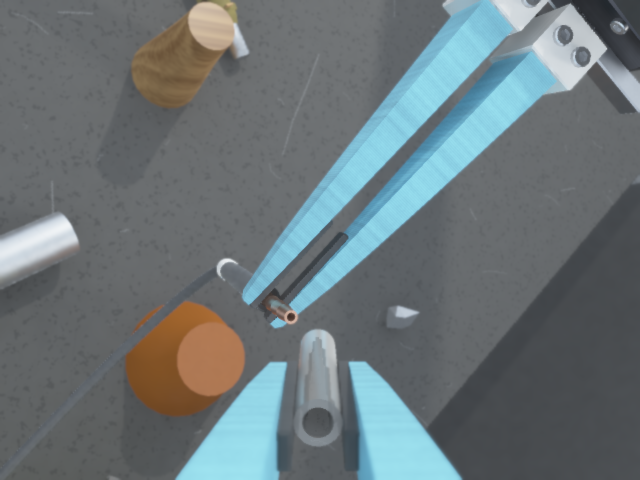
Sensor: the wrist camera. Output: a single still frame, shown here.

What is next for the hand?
Swing the held item's back end 15° right and 3° up in the image, pivoting on its leading end. Shift the held item 0.2 cm up in the image. Then guide it straight on.
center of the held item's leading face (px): (317, 345)
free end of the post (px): (291, 317)
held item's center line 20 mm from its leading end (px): (317, 375)
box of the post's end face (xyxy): [284, 310, 297, 323]
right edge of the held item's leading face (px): (334, 345)
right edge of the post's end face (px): (297, 316)
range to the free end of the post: 16.1 cm
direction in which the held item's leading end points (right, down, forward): [-0.02, -0.10, 0.99]
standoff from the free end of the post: 2.3 cm
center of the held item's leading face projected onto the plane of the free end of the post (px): (292, 325)
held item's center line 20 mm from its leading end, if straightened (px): (347, 369)
